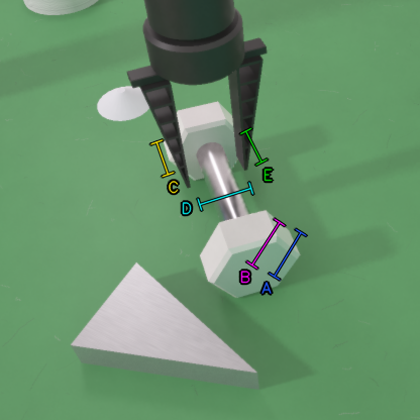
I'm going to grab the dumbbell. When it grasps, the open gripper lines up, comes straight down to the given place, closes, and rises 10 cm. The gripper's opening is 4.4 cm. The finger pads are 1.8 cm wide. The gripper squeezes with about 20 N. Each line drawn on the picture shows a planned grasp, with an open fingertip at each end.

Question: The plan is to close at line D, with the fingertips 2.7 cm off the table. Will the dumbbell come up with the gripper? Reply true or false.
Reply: true
